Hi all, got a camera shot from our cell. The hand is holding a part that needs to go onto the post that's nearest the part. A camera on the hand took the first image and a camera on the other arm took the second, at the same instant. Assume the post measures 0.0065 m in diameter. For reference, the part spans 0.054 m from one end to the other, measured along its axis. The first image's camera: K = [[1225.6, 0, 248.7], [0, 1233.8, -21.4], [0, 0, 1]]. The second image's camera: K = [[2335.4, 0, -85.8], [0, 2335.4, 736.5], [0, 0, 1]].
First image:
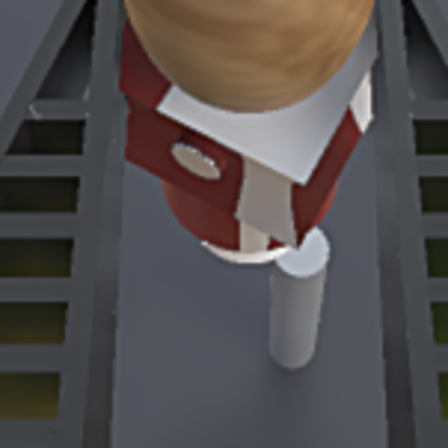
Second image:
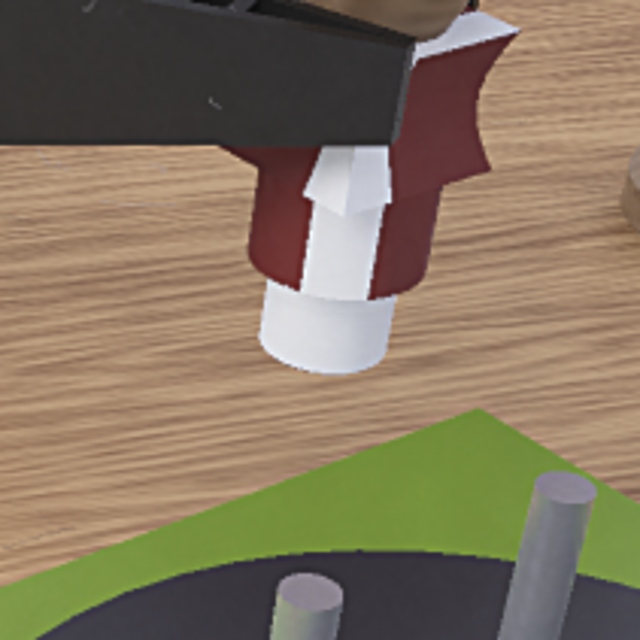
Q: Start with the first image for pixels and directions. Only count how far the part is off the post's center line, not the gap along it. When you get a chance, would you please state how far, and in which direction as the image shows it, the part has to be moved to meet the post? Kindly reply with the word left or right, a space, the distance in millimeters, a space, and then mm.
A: right 5.8 mm
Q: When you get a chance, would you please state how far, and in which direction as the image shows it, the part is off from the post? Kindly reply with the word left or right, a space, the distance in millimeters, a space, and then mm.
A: left 5.8 mm
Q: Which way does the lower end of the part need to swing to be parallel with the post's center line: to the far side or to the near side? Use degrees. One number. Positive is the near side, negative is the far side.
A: 0
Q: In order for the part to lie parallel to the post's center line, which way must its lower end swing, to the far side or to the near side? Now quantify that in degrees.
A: 0°
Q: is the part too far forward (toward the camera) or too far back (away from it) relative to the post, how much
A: too far forward, 4.8 mm
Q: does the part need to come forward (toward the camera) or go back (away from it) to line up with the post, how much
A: back, 4.8 mm
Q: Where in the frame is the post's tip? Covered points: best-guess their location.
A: (301, 249)
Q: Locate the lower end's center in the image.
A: (249, 205)
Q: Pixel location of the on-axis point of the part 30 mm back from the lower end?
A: (249, 54)
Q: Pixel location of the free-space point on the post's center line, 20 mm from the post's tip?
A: (307, 178)
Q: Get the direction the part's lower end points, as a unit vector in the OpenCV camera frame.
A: [0.00, 0.55, 0.84]
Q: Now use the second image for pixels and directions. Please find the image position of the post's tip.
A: (310, 591)
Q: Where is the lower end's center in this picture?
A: (322, 344)
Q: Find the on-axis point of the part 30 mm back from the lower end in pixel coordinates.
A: (372, 41)
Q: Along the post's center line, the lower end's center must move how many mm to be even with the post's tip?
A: 23.6 mm
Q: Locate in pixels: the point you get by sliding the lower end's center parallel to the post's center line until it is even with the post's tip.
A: (288, 550)
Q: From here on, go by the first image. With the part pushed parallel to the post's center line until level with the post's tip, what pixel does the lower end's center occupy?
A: (249, 286)
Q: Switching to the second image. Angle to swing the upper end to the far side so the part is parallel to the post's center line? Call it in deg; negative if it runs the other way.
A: 0
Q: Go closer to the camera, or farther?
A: Closer.
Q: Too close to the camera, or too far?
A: Too far.
